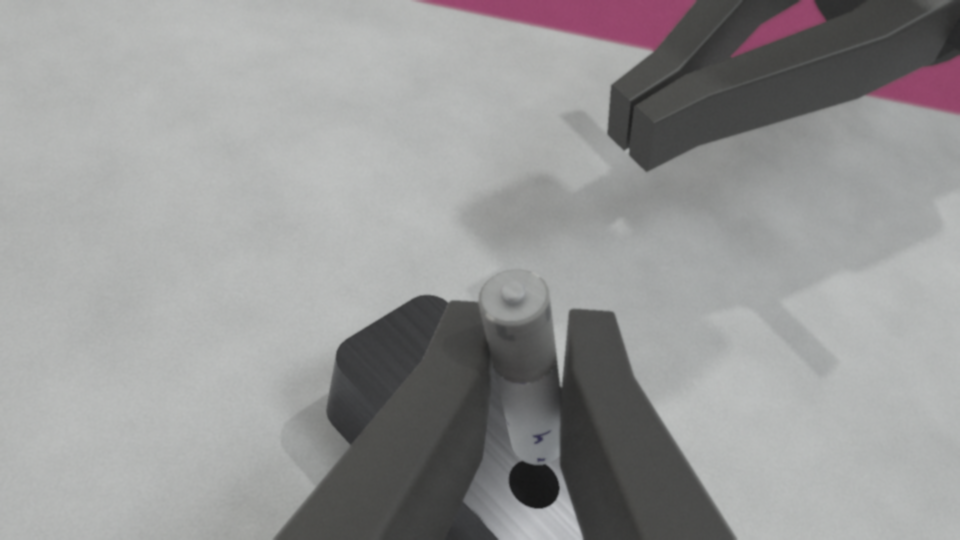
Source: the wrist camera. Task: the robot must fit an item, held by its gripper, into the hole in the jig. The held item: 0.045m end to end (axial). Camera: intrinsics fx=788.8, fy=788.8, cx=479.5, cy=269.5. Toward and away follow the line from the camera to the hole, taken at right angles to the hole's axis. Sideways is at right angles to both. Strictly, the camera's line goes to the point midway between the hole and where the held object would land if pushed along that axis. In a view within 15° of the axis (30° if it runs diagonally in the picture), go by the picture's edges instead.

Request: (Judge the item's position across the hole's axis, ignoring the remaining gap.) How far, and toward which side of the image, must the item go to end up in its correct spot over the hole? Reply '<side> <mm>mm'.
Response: right 3.7mm
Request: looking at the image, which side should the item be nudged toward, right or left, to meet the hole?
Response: right
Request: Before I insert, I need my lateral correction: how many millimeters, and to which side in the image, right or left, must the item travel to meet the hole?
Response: 3.7 mm, right
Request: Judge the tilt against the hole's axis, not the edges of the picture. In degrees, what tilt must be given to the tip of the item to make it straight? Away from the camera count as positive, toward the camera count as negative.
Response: -12.6°
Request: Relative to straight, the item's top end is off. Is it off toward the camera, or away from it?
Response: toward
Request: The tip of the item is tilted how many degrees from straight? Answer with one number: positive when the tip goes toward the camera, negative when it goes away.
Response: -12.6°
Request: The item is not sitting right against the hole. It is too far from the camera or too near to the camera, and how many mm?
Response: Too near to the camera, by 5.3 mm.
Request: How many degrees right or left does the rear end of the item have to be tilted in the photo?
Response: 17.8° right.
